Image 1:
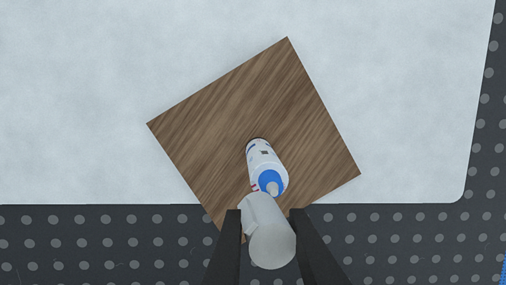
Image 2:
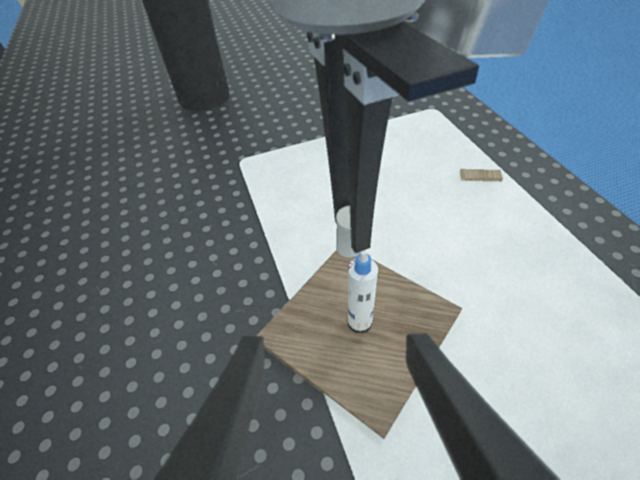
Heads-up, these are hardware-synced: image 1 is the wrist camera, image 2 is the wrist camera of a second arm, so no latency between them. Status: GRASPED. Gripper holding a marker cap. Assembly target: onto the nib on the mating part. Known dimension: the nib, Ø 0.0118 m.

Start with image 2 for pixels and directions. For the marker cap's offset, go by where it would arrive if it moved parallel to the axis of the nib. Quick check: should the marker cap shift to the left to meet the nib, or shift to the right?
It should shift to the right.
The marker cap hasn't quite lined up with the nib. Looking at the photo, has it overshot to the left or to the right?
It has overshot to the left.
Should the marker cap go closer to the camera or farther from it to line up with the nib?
Closer
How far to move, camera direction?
3.6 mm toward the camera.
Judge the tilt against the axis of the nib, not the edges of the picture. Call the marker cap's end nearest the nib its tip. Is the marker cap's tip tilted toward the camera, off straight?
No.
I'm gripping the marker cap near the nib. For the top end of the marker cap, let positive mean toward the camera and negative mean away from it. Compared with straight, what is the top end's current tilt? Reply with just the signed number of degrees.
5.2
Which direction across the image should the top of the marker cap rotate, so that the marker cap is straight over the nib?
Left
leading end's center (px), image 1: (257, 209)
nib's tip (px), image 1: (274, 193)
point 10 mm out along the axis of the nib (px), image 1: (277, 201)
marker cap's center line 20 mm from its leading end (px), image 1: (267, 231)
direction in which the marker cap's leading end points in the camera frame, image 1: [-0.16, -0.18, 0.97]
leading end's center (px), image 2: (348, 246)
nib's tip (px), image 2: (363, 252)
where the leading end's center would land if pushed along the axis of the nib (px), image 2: (348, 247)
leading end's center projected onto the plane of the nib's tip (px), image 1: (257, 208)
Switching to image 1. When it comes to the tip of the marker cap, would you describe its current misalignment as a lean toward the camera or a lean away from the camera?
Toward
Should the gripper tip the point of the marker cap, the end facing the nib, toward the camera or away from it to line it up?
Away from it
